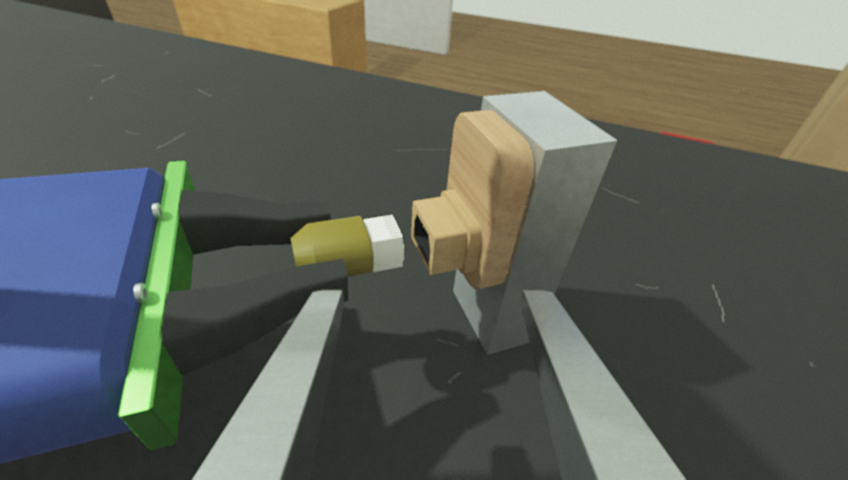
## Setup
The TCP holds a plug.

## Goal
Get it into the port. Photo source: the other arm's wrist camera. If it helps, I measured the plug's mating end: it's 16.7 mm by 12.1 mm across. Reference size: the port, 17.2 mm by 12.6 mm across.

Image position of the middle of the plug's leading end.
[396, 238]
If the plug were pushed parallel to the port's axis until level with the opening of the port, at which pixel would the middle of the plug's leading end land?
[420, 233]
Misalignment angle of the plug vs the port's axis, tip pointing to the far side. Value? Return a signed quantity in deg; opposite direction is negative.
+1
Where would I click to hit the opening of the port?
[421, 237]
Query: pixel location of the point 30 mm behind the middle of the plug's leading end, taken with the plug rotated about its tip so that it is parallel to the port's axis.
[311, 254]
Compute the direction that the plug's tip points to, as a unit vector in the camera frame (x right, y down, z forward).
[0.93, -0.17, 0.31]
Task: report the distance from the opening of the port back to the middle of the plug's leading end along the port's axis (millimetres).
9.0 mm
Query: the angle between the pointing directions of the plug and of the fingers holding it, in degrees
1°
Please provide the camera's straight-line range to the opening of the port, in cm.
14.5 cm
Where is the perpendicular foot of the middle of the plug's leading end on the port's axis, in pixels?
[398, 242]
